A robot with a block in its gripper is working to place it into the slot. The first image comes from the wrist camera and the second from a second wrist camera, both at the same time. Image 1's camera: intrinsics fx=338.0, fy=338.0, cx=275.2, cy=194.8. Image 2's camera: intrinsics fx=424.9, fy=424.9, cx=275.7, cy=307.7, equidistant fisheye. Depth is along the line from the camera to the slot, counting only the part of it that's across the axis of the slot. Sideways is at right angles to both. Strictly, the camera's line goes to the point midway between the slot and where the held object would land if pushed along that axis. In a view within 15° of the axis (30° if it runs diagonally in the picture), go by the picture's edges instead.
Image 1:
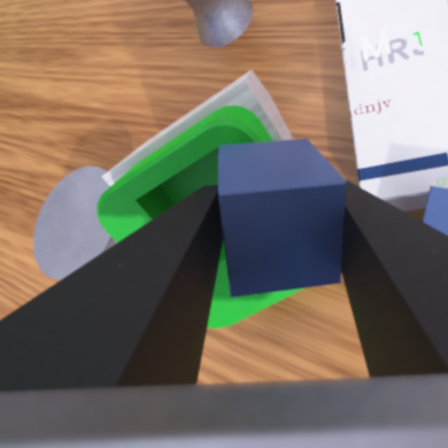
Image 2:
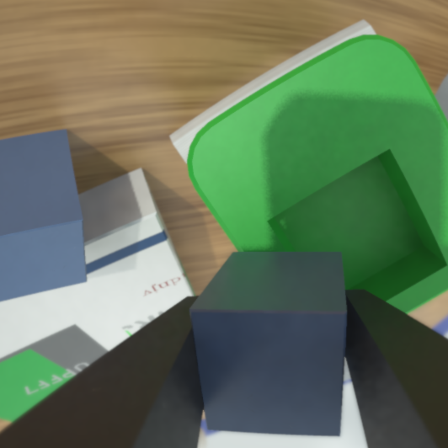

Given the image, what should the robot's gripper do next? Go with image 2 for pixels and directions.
Tilt the block's tail end 7.0 degrees to the right and 3.2 degrees away from the viewer, pivoting on its leading end. Turn it 30.0 degrees anticlockwise, as seen from its tail end. Move the block 0.019 m to the right and 0.004 m toward the viewer. Then slide it straight in.
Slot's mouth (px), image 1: (209, 214)
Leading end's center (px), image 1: (265, 182)
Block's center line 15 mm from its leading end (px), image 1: (274, 208)
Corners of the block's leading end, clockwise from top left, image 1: (218, 144), (306, 138), (306, 215), (227, 223)
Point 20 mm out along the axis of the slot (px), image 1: (195, 255)
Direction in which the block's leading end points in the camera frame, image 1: [-0.15, -0.41, 0.90]
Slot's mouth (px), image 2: (362, 243)
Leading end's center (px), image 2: (288, 301)
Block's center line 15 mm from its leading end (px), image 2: (279, 335)
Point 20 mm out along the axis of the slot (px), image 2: (387, 275)
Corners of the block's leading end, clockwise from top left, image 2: (233, 251), (341, 251), (339, 348), (240, 346)
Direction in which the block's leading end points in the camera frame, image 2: [0.12, -0.40, 0.91]
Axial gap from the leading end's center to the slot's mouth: 0.004 m
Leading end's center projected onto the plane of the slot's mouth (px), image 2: (287, 293)
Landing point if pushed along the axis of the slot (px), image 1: (265, 176)

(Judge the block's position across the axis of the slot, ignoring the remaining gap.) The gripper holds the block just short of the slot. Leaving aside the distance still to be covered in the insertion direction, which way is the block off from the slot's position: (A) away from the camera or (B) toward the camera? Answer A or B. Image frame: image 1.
B

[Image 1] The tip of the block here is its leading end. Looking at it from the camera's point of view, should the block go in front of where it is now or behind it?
behind
